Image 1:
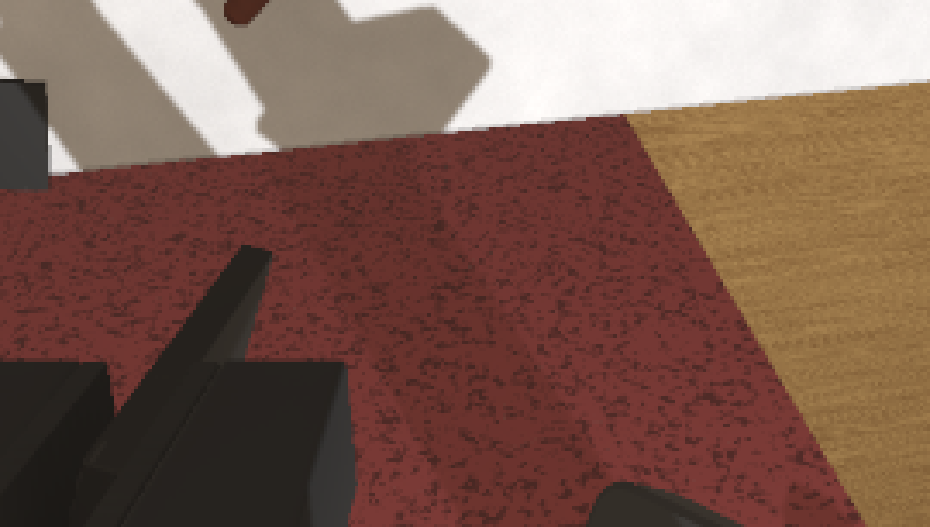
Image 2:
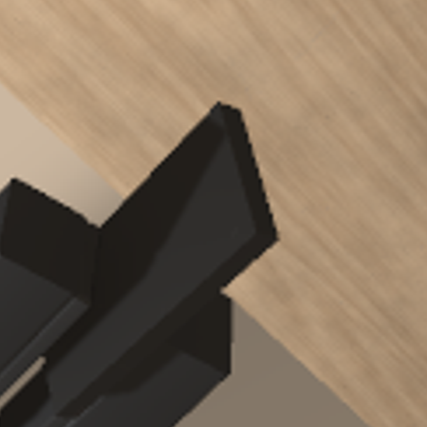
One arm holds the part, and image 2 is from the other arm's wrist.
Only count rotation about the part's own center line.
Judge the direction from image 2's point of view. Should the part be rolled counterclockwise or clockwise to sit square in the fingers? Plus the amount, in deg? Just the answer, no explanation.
20 deg clockwise
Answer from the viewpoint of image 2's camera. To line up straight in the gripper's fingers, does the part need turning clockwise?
yes
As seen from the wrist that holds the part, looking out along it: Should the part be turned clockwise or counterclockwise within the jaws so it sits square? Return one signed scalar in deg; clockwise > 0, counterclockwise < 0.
-20
